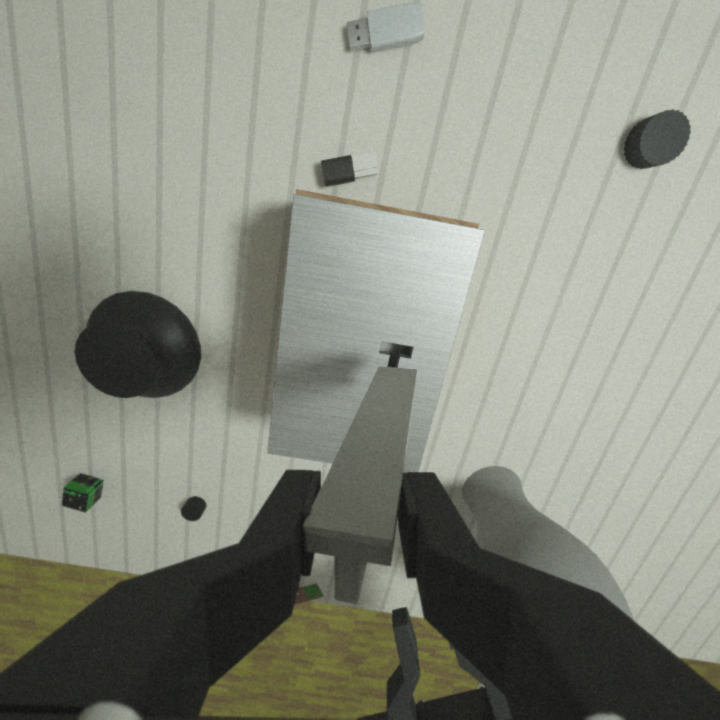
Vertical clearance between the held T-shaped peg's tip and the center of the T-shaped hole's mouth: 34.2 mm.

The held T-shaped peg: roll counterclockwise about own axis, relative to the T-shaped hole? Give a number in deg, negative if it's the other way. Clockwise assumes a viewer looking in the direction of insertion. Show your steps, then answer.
Across its leading end, its midline runs from [380, 383] to [413, 386]
Matched to the T-shaped hole, that would run from [380, 381] to [413, 388]
So it's rolled about 9° counterclockwise
Answer: +9
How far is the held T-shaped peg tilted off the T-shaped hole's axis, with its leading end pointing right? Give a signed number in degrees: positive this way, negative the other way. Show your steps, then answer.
Leading end at [396, 384]
50 mm back along its center line: [379, 447]
If it were straight, that would be at [411, 454]
The difference has a component of 29.5 px left
At about 3.49 px/mm, that's 29.5 / 3.49 = 8.5 mm
Its rear end leans asin(8.5 / 50) = 10° that way, so its leading end points right
Answer: +10
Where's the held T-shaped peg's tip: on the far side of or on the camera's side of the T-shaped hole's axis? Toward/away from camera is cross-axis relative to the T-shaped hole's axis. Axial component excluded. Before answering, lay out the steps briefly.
Leading end at [396, 384], T-shaped hole at [394, 359]
Gap along the axis ≈ 34.2 mm
Pushed straight in, it lands at [391, 358]
Its miss has a component of 1.9 px towards the camera
Scale that way ≈ 1.85 px/mm
Offset = 1.9 / 1.85 = 1.0 mm
Answer: camera's side
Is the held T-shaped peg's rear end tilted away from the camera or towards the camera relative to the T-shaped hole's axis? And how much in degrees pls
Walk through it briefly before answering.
Leading end at [396, 384]
50 mm back along its center line: [379, 447]
If it were straight, that would be at [411, 454]
The difference has a component of 12.2 px towards the camera
At about 3.0 px/mm, that's 12.2 / 3.0 = 4.1 mm
Its rear end leans asin(4.1 / 50) = 5° that way, so its leading end points away from the camera
Answer: 5° towards
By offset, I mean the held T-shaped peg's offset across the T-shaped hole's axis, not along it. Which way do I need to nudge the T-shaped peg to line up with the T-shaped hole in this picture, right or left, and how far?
Right, 1.4 mm
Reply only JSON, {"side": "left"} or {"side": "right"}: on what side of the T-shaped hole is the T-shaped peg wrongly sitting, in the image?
{"side": "left"}
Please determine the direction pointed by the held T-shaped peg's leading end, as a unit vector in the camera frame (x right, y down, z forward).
[0.20, -0.29, 0.94]
